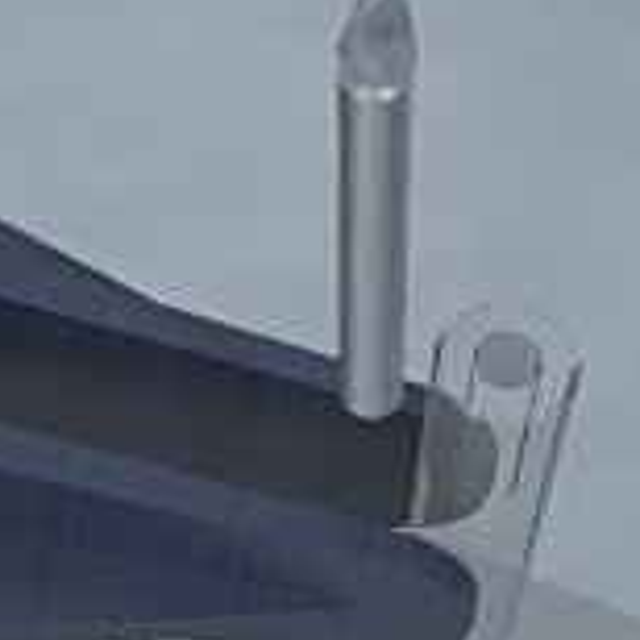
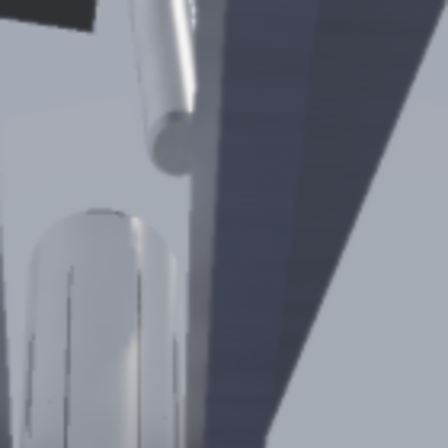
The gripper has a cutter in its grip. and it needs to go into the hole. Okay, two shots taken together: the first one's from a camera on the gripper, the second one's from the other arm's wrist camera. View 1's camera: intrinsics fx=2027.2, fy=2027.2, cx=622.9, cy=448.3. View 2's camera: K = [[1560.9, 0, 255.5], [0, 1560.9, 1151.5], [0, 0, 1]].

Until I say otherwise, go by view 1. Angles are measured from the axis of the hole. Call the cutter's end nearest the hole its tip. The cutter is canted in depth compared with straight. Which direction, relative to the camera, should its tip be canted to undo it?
Away from the camera
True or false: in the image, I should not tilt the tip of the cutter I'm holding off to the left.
False
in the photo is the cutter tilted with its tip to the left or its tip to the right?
right
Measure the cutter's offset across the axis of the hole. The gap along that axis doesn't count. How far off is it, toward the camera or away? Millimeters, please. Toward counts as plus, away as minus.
+3.9 mm
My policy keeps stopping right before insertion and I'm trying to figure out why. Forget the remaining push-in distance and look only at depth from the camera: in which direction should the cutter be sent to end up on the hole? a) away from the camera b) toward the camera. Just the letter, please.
a
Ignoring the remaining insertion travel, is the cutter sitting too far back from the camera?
No.
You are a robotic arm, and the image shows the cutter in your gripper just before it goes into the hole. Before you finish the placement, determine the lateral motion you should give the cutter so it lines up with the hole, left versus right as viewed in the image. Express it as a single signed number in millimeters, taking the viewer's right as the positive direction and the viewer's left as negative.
+7.3 mm
